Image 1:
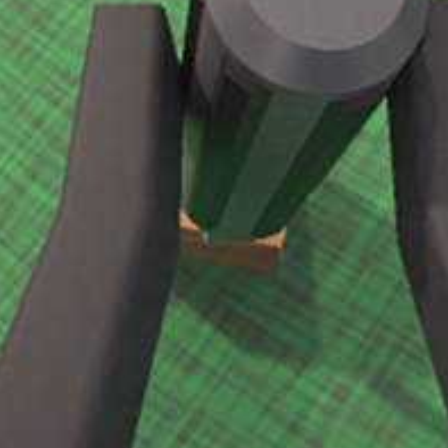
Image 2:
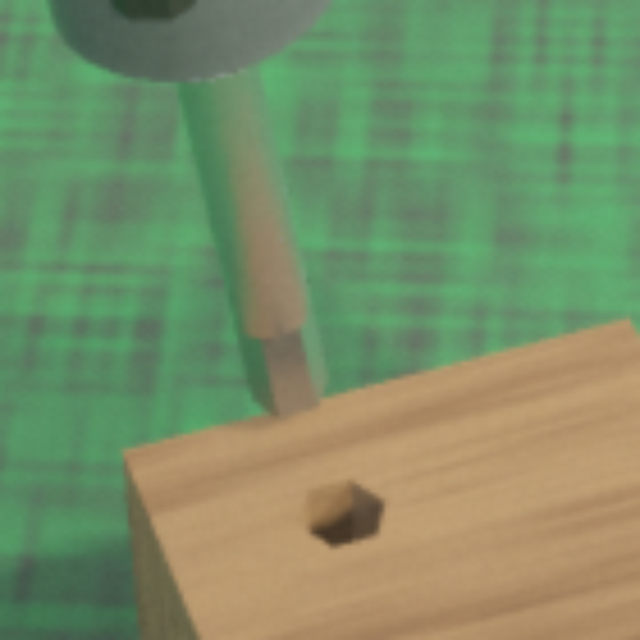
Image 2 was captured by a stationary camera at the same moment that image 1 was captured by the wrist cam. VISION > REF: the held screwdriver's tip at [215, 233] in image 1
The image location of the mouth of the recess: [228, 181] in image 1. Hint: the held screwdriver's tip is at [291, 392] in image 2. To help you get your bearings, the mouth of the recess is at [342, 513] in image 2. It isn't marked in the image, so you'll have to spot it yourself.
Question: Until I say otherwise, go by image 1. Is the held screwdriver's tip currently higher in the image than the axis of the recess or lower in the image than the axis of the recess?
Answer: Lower
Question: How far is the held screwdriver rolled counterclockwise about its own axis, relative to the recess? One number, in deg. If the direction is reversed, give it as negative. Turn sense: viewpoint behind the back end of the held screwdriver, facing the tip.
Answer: -4.3
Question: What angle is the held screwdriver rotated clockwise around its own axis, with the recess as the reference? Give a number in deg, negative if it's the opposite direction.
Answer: 4.3
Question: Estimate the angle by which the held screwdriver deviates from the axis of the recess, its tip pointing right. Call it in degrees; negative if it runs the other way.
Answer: -7.1
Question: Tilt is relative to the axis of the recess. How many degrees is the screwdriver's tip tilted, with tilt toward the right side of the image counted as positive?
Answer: -7.1°
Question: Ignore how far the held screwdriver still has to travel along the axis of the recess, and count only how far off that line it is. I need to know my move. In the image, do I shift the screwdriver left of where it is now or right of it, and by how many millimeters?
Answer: Right of it, 2.3 mm
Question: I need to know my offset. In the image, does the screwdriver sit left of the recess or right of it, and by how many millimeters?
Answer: Left of it, 2.3 mm
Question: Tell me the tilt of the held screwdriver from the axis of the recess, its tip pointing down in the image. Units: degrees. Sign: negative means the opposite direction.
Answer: -1.0
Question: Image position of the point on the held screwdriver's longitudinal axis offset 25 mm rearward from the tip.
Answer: [226, 207]
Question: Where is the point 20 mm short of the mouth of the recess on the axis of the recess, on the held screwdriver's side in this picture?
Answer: [225, 153]
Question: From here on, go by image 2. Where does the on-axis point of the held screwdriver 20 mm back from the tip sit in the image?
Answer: [251, 219]
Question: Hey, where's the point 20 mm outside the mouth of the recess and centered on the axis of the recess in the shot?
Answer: [335, 331]
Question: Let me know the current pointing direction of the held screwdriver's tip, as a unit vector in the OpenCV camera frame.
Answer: [0.18, 0.66, 0.73]
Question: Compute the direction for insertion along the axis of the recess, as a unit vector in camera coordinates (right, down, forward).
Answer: [0.06, 0.70, 0.72]
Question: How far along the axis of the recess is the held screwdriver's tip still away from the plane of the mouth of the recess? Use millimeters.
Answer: 1.4 mm
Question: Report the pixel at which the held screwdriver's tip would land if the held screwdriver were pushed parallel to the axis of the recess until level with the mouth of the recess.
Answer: [291, 404]
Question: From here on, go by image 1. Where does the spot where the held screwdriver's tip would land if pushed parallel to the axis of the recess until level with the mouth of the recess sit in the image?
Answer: [215, 234]
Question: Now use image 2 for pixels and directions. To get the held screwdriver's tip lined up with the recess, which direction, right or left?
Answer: Right
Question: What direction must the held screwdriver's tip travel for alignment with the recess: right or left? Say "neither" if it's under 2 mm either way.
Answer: Right
